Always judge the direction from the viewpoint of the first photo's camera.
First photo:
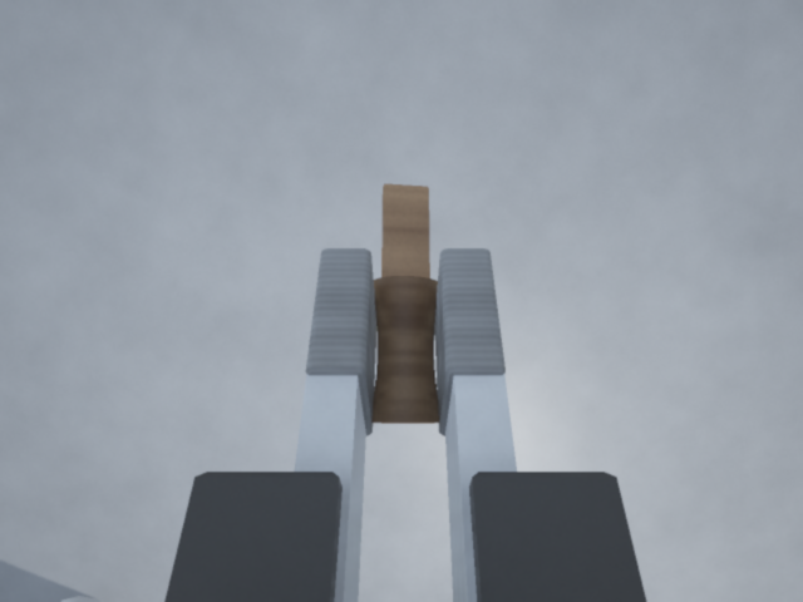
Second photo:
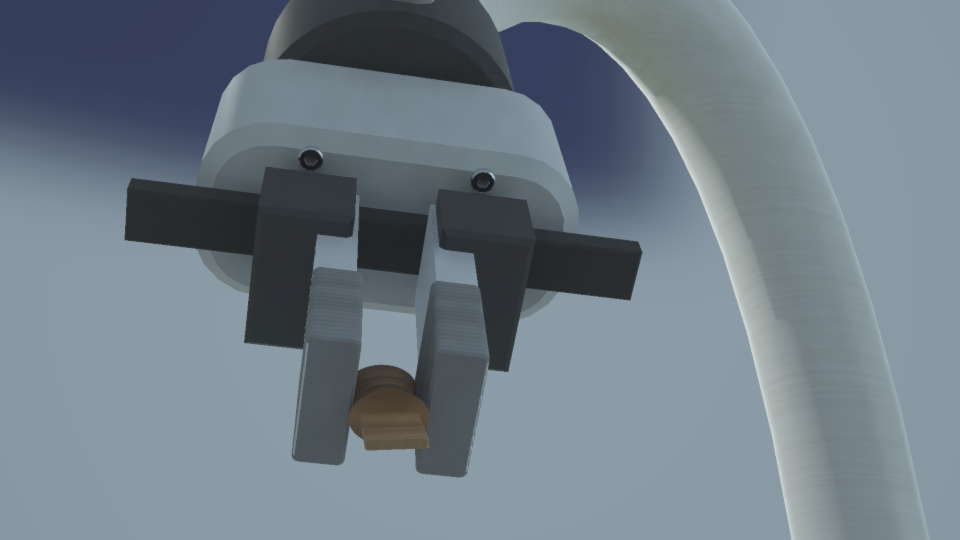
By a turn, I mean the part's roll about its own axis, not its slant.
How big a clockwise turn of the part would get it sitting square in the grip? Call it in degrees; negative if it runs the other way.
-8
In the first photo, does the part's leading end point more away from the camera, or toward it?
away
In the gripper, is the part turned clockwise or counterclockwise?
clockwise
